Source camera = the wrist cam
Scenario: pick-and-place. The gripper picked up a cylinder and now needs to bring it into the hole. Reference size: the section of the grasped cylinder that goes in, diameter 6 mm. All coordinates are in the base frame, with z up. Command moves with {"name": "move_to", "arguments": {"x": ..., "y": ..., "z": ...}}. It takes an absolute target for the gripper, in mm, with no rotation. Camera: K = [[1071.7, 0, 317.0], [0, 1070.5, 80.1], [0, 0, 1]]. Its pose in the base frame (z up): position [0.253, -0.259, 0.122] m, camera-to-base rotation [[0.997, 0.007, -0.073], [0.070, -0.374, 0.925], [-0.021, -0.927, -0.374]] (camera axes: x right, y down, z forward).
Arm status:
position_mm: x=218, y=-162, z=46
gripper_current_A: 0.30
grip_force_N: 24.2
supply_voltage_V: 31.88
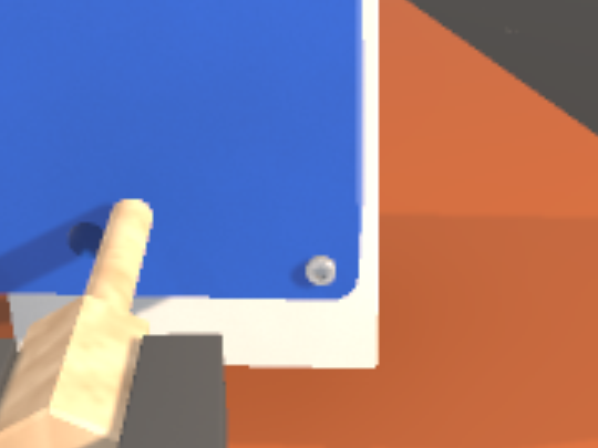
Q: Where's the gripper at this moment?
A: x=218, y=-162, z=46

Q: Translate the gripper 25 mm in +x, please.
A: {"name": "move_to", "arguments": {"x": 243, "y": -162, "z": 46}}
